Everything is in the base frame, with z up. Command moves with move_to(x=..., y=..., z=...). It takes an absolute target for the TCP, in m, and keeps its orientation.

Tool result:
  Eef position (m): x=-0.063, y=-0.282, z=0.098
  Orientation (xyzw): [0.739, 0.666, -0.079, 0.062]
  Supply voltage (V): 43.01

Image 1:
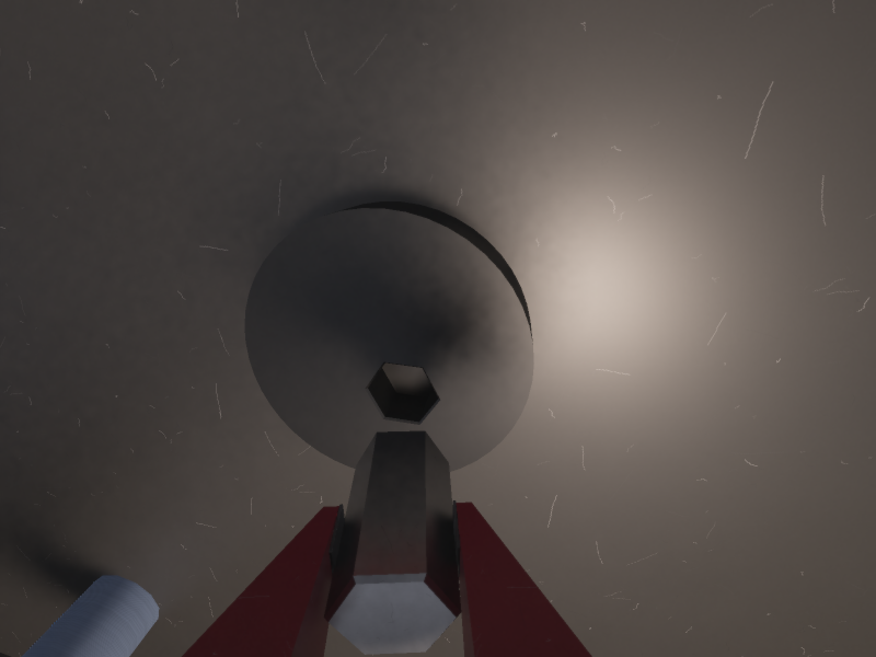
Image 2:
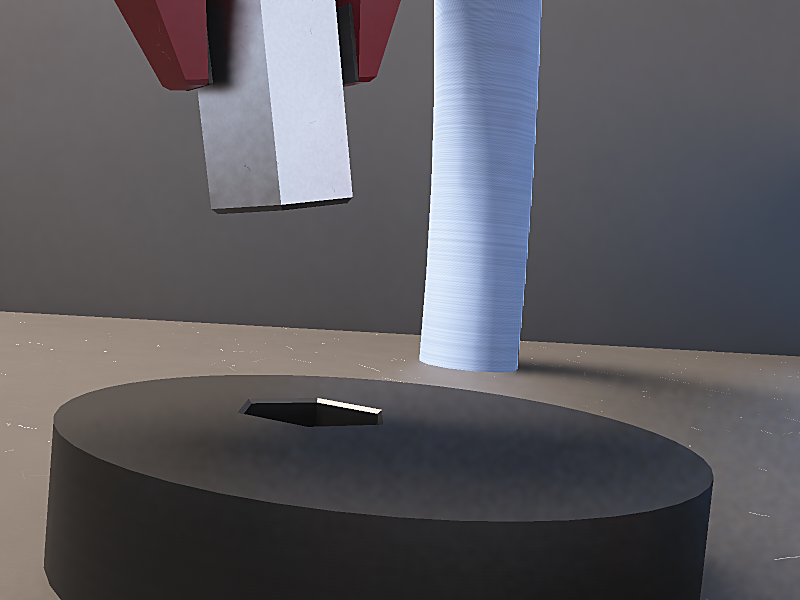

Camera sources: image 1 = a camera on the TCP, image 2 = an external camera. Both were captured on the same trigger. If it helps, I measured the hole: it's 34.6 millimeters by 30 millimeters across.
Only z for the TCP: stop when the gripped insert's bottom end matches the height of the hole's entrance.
move_to(x=-0.063, y=-0.282, z=0.053)
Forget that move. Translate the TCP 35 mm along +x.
move_to(x=-0.028, y=-0.282, z=0.098)
